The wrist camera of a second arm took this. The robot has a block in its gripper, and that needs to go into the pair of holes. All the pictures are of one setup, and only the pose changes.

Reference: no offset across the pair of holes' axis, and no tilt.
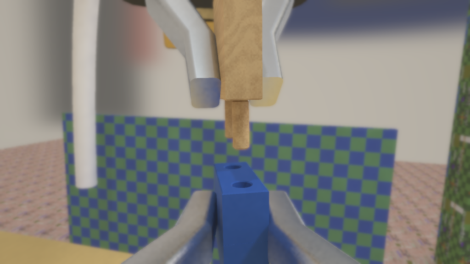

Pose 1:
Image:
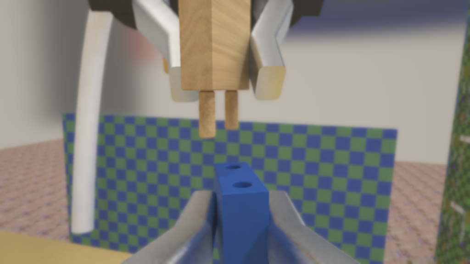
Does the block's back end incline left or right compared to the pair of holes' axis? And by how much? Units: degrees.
right, 1 degree
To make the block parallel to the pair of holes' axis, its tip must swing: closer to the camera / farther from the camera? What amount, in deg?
closer, 1 degree
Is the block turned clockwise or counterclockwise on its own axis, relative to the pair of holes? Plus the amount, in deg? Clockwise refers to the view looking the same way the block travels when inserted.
clockwise, 29 degrees
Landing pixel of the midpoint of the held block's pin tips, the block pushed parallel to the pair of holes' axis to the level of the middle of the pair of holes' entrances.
[221, 172]
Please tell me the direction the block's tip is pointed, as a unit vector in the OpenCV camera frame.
[0.00, 0.99, 0.15]
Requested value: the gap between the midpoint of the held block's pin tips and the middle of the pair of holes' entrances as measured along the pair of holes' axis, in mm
15.0 mm

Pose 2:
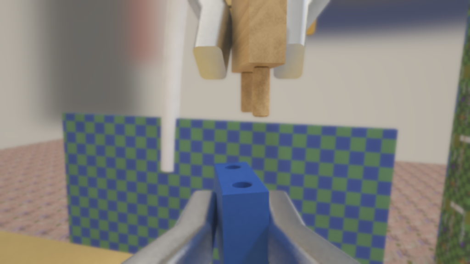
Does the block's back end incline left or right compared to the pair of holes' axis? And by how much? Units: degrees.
right, 1 degree
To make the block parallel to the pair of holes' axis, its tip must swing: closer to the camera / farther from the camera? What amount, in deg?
0 degrees
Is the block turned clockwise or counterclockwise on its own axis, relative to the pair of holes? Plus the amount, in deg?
0 degrees
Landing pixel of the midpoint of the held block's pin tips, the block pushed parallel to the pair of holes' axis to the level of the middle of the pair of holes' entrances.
[253, 173]
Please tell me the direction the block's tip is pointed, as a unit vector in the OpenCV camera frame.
[0.00, 0.99, 0.14]
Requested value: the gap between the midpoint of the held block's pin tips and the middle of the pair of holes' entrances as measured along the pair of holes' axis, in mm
21.9 mm

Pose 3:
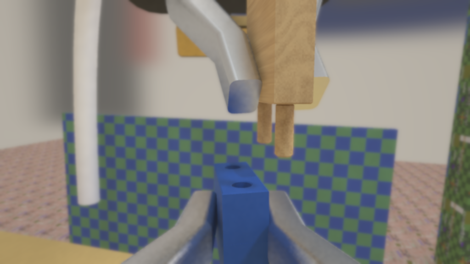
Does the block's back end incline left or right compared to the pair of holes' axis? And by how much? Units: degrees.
right, 1 degree
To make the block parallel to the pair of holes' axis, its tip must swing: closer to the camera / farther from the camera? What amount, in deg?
0 degrees
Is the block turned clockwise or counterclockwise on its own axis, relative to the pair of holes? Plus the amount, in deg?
counterclockwise, 1 degree
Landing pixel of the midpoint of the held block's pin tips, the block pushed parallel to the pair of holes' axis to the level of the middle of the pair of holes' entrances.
[272, 179]
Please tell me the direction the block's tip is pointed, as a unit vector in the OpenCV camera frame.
[0.00, 0.99, 0.14]
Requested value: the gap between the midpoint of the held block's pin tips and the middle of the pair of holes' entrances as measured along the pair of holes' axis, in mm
10.8 mm

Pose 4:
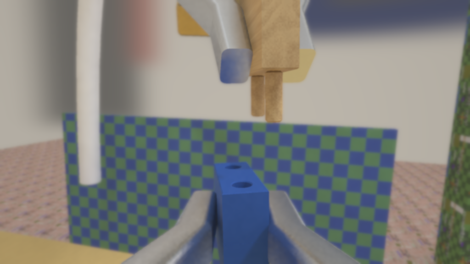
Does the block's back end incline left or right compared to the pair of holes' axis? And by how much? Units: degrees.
0 degrees
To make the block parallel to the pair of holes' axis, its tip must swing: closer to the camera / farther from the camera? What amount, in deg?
0 degrees
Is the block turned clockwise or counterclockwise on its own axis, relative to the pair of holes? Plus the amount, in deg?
0 degrees
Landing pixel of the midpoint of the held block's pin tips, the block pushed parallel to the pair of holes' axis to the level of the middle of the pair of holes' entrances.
[265, 175]
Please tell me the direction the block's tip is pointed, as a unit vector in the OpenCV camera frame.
[0.02, 0.99, 0.14]
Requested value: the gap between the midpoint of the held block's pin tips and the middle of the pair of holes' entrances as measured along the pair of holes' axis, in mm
20.4 mm

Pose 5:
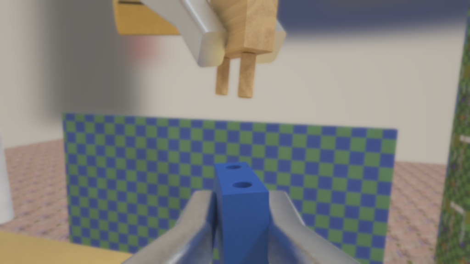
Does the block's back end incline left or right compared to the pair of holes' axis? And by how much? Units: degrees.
right, 6 degrees
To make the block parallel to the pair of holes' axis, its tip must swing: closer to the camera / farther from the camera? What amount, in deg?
0 degrees
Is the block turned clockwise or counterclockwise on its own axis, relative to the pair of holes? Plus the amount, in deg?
counterclockwise, 17 degrees
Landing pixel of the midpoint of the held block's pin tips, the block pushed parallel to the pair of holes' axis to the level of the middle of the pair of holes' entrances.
[233, 167]
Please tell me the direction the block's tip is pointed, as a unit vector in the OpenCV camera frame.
[-0.08, 0.99, 0.15]
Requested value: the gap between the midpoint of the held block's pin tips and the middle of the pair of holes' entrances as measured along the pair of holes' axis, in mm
28.2 mm

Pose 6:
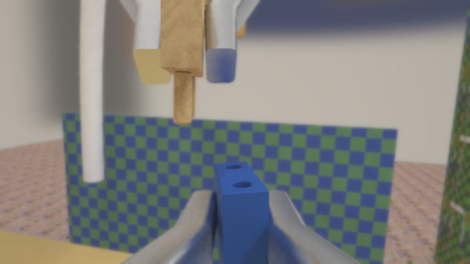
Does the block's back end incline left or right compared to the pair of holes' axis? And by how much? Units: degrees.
right, 3 degrees
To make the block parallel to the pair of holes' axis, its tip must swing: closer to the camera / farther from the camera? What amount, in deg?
0 degrees
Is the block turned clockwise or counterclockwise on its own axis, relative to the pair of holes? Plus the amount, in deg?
clockwise, 3 degrees
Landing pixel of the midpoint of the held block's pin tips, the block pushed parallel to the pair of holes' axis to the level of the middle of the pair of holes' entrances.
[187, 178]
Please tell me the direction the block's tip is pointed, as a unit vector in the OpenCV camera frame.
[-0.04, 0.99, 0.14]
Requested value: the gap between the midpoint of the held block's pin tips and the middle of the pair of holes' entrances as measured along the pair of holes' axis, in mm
20.7 mm

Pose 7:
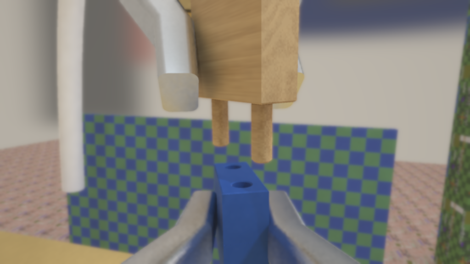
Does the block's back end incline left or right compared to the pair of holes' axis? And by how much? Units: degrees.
0 degrees
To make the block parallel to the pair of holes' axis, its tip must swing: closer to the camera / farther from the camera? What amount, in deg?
closer, 3 degrees
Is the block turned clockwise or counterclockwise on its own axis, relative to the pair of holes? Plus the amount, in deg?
counterclockwise, 24 degrees
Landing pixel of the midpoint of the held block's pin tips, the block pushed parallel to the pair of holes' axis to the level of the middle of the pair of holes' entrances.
[239, 191]
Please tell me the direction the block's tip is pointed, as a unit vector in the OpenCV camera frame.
[0.02, 0.98, 0.19]
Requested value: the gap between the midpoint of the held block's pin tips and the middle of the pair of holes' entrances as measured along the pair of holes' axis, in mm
12.2 mm
